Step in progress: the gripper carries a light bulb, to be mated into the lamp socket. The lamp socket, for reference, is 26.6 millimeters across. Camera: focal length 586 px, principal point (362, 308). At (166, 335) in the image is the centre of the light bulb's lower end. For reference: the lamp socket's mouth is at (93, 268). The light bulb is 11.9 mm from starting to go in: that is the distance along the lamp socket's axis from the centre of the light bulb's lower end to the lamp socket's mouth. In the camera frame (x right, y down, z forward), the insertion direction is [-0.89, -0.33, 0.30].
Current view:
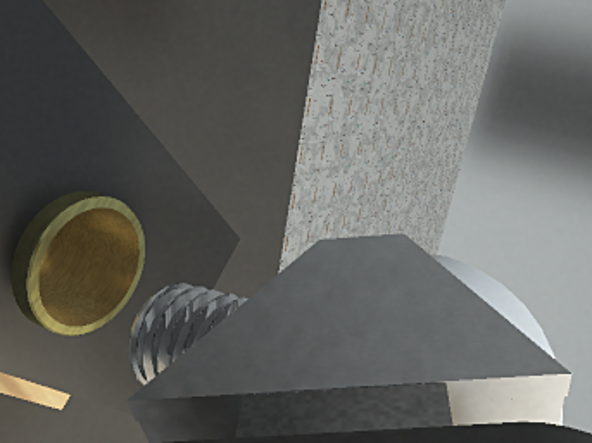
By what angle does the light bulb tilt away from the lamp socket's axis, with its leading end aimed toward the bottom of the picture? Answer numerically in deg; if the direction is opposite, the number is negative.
7.3
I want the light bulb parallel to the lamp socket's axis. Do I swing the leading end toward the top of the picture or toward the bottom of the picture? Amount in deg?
Up, 7.3°
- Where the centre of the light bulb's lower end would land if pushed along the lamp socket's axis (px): (127, 318)
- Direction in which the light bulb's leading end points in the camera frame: [-0.91, -0.19, 0.37]
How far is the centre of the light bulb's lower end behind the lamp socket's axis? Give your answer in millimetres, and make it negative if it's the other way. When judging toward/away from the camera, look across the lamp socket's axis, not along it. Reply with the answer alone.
17.4
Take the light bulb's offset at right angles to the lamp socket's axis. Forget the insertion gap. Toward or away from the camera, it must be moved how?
Toward the camera
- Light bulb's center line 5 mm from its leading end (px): (184, 340)
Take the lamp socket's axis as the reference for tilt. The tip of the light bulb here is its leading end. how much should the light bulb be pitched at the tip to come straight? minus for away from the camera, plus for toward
+5.2°
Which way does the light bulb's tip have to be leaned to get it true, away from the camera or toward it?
Toward
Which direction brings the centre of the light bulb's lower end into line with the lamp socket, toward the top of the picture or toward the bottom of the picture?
Up
